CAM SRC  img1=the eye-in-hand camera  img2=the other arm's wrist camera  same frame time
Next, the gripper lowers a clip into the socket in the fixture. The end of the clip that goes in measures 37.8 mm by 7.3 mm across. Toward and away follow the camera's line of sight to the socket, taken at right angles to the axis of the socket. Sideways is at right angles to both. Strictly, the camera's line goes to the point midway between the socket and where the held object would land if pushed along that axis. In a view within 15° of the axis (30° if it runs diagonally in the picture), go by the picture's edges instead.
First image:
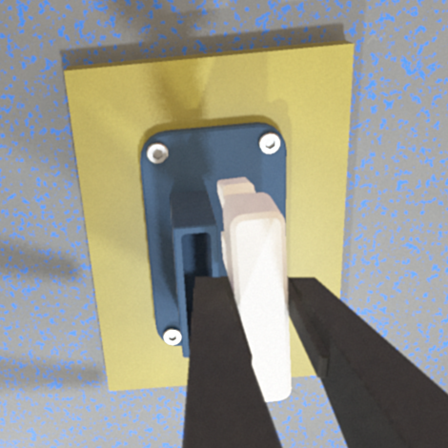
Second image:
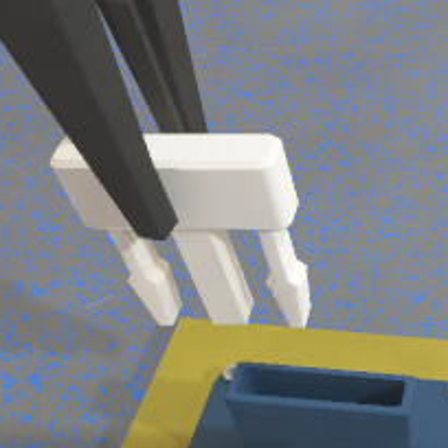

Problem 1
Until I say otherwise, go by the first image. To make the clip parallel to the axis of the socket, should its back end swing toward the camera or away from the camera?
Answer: Away
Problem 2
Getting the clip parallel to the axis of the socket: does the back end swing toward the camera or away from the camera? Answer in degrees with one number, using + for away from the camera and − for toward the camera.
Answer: 3
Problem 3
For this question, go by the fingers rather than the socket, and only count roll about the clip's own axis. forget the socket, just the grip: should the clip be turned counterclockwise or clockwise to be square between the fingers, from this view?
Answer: clockwise
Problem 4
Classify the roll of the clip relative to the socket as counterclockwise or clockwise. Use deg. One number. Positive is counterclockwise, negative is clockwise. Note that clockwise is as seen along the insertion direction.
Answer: 2
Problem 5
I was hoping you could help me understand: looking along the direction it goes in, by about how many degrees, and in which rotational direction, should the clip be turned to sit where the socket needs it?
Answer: 2° clockwise
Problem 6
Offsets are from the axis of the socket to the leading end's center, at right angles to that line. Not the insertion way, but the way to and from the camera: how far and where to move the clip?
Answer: 18 mm farther from the camera
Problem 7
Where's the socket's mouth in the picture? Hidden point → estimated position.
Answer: (199,295)
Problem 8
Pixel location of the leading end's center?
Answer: (236,243)
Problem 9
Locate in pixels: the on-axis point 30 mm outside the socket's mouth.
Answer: (208,351)
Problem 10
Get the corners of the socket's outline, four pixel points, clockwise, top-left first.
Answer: (180,234), (210,231), (216,350), (188,352)
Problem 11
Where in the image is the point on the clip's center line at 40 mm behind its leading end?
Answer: (261,310)
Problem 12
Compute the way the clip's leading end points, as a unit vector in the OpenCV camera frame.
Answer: [0.00, -0.41, 0.91]
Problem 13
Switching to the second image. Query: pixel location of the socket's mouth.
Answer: (321,386)
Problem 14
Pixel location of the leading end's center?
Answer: (234,314)
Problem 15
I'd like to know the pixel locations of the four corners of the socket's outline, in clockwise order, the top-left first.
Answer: (243,366), (406,380), (401,407), (233,393)
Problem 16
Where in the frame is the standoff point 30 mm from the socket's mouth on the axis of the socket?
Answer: (298,289)
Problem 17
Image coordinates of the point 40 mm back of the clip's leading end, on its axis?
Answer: (168,157)
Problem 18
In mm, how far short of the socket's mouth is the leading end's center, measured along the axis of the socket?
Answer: 11 mm
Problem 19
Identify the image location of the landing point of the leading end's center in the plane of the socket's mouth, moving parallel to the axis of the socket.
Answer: (246,349)
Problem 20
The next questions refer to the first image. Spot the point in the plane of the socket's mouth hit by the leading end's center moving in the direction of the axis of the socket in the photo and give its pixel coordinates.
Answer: (230,226)
